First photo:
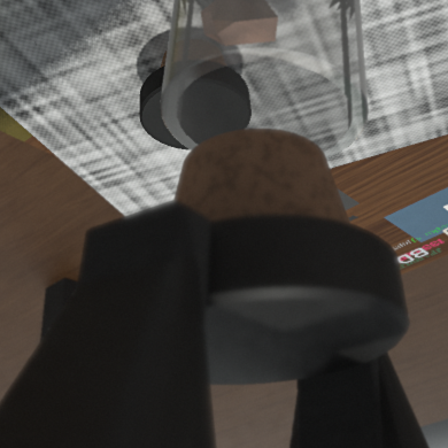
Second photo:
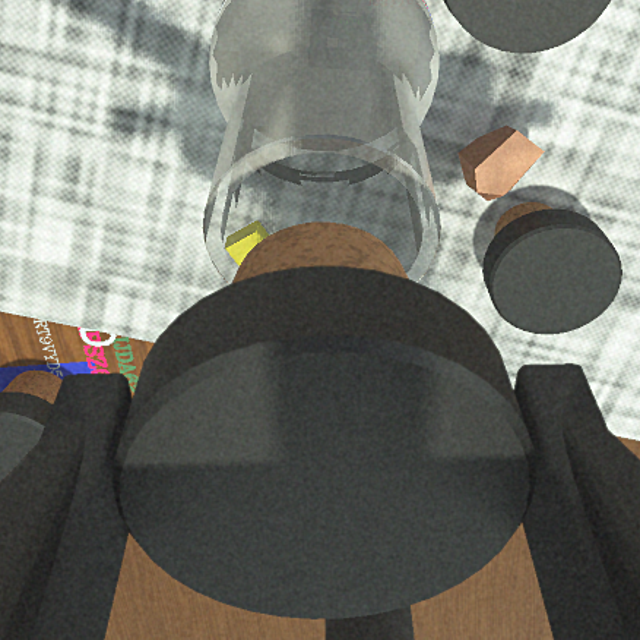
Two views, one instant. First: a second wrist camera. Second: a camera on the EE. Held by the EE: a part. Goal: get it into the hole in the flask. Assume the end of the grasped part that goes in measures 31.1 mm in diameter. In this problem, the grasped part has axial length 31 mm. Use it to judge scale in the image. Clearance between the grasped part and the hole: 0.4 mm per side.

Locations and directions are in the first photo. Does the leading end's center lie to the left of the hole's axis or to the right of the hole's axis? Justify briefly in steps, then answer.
Leading end at (255, 170), hole at (265, 118)
Gap along the axis ≈ 10.4 mm
Pushed straight in, it lands at (257, 121)
Its miss has a component of 7.9 px to the left
Scale that way ≈ 5.47 px/mm
Offset = 7.9 / 5.47 = 1.4 mm
Answer: Left
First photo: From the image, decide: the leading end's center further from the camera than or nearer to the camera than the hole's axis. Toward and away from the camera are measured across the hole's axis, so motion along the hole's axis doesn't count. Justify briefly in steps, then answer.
The first photo: leading end at (255, 170), hole at (265, 118)
The second photo: leading end at (320, 293), hole at (321, 236)
Let g be the gap along the axis, d the offset away from the first photo's camera, and s the offset to the right in the first photo
s ≈ -1.4 mm
In the first photo it looks 9.1 mm out along the axis: 0.82 g + 0.58 d = 9.1
In the second photo it looks 0.0 mm across the axis (right is positive): 0.82 d + 0.57 s = 0.0
Solving: g = 10.4 mm, d = 1.0 mm
Answer: Further
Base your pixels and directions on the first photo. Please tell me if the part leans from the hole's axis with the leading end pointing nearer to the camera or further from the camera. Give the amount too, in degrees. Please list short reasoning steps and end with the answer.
If it were straight, the part would be seen about 59° from end-on
It's seen about 58° from end-on
Its tail end leans 59 - 58 = 1° nearer to the camera, so its leading end points further from the camera
Answer: 1° further
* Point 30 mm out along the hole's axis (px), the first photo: (260, 273)
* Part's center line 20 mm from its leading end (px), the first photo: (261, 277)
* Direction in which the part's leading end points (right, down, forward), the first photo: [-0.09, -0.84, 0.53]
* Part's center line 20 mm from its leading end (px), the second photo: (323, 409)
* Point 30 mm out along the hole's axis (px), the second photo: (319, 405)
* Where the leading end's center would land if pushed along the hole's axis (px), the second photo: (321, 245)
